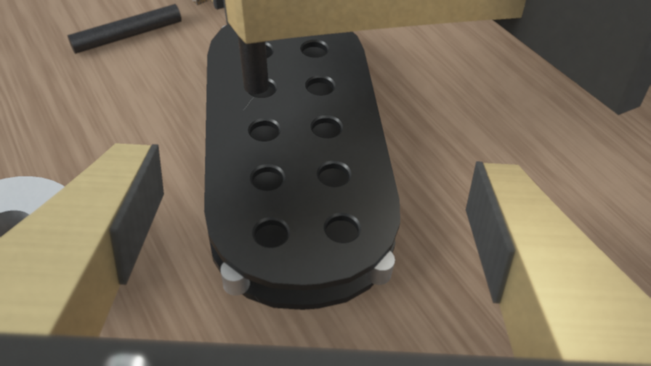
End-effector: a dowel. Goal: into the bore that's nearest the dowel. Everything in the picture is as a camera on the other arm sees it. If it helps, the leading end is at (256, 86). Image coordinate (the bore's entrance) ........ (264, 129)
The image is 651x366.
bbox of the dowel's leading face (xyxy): [243, 78, 268, 94]
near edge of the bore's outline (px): (265, 140)
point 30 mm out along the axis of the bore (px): (259, 11)
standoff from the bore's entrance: 12 mm
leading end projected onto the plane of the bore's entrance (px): (258, 127)
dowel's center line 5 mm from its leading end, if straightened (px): (255, 67)
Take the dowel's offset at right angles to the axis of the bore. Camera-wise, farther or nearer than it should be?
Farther
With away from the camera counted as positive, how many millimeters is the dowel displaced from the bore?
1 mm
